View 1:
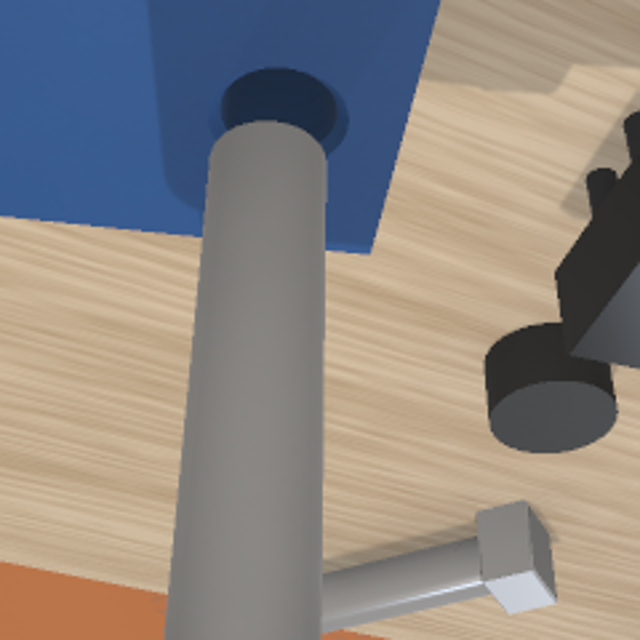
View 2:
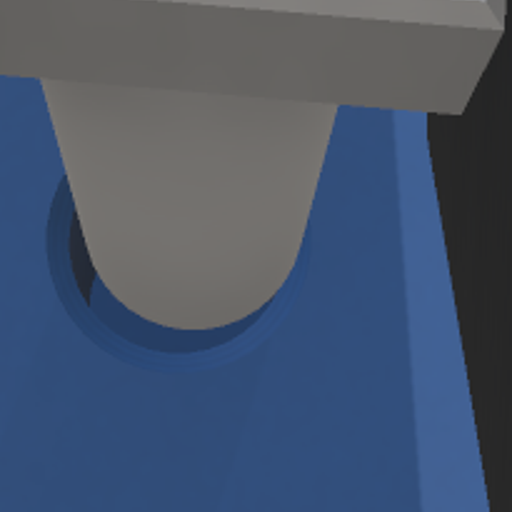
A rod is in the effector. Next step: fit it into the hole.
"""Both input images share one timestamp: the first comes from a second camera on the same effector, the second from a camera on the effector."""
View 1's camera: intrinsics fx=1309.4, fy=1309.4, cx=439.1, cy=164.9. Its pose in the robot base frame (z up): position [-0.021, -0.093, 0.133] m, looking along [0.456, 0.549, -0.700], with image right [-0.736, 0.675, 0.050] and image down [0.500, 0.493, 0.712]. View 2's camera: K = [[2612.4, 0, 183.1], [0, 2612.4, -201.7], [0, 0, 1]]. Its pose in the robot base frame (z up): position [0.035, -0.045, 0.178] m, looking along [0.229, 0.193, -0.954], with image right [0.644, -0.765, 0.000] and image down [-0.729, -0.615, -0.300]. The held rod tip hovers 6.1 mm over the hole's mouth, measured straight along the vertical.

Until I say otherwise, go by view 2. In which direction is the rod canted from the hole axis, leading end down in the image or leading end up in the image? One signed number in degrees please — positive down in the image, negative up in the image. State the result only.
0.4

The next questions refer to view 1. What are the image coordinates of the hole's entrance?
(278, 119)

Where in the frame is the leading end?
(268, 162)

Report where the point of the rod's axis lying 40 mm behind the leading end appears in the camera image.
(249, 528)

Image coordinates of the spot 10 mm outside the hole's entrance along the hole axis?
(274, 190)

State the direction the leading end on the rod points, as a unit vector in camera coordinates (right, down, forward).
[-0.05, -0.72, 0.70]

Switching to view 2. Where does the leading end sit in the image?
(193, 218)

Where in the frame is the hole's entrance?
(178, 238)

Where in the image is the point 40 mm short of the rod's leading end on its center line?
(192, 56)

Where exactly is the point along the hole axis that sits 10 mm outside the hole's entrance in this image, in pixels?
(178, 211)

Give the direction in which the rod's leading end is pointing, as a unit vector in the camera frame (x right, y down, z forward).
[0.00, 0.31, 0.95]

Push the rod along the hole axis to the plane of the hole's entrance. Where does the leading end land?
(193, 234)

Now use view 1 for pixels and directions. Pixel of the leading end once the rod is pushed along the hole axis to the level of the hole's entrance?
(270, 120)

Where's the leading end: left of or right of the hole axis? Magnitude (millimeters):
left, 1 mm

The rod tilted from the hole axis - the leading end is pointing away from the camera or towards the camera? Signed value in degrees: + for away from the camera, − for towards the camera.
-0.4
